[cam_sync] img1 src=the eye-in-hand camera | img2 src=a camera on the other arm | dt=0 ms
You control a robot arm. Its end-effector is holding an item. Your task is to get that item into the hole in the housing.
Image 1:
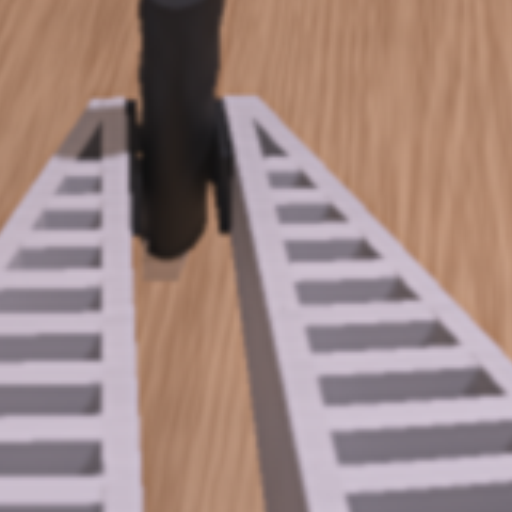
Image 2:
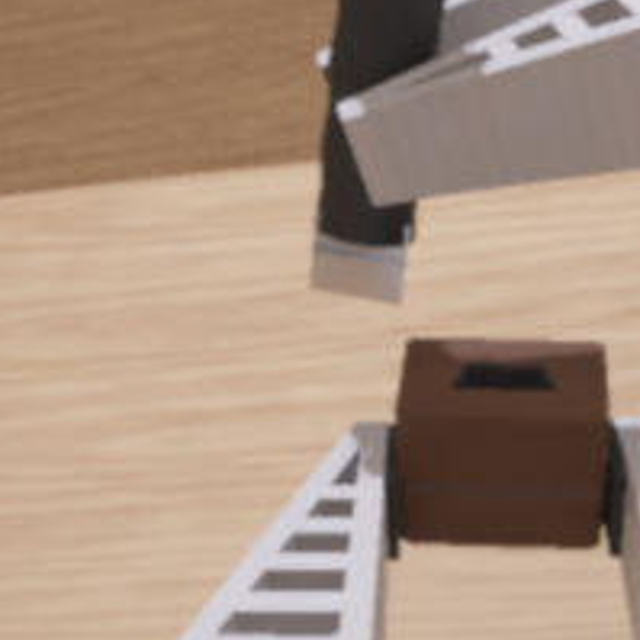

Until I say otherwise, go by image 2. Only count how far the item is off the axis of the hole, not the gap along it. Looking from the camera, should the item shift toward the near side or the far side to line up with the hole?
Near side
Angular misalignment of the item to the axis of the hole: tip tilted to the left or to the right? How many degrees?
Left, 8°
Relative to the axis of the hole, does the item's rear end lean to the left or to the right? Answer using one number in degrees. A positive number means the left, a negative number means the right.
-8
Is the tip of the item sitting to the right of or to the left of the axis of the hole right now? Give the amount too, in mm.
Left, 20.5 mm
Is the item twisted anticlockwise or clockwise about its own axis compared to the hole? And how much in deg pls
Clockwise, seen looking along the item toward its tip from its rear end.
Clockwise, 4°
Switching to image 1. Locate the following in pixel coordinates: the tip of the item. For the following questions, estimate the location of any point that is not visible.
(172, 252)
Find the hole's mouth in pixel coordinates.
(28, 347)
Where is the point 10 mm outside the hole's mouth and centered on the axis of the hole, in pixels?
(25, 309)
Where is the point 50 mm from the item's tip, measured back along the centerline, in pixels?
(180, 59)
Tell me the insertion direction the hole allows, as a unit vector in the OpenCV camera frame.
[-0.04, 0.71, 0.70]
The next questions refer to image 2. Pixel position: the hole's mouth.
(504, 376)
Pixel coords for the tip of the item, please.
(358, 289)
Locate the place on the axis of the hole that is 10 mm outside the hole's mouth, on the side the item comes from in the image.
(504, 314)
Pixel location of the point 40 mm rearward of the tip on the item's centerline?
(386, 34)
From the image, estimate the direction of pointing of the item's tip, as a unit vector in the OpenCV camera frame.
[-0.12, 0.80, 0.58]
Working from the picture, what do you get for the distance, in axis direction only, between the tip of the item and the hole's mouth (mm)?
3.5 mm
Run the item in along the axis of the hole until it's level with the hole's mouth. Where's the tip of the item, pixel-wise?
(359, 309)
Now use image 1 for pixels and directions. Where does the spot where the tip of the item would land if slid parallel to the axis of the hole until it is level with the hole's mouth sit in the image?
(171, 265)
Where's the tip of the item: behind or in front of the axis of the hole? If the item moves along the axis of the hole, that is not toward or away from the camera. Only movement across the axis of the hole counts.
Behind
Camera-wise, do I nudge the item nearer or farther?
nearer
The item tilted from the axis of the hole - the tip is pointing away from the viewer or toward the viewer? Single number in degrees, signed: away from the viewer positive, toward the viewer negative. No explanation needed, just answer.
8
